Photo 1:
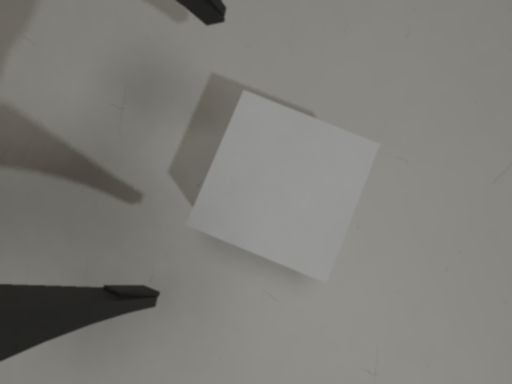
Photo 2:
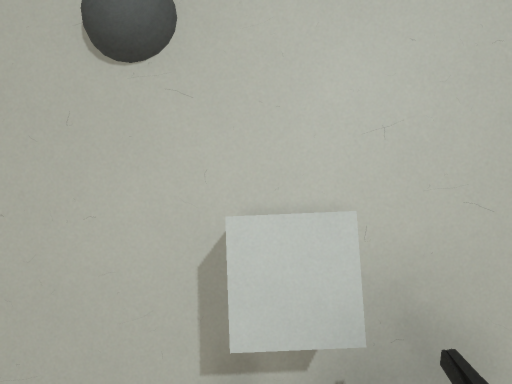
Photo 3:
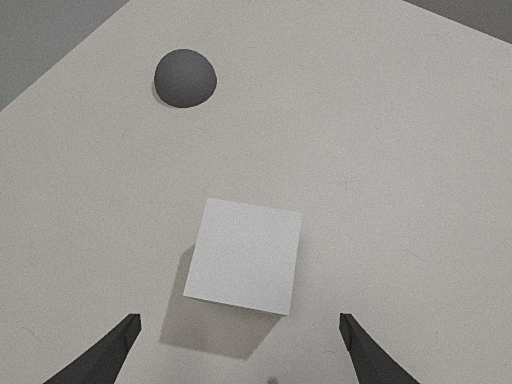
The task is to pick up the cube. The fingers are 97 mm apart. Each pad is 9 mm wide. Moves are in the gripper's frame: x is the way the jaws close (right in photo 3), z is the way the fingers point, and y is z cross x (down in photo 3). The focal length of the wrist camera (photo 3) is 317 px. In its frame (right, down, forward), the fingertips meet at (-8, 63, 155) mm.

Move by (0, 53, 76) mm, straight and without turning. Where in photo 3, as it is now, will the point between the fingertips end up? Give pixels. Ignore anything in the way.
(247, 321)

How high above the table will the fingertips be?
-14 mm

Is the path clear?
No

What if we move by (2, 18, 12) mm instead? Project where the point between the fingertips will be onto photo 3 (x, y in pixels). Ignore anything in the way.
(245, 336)
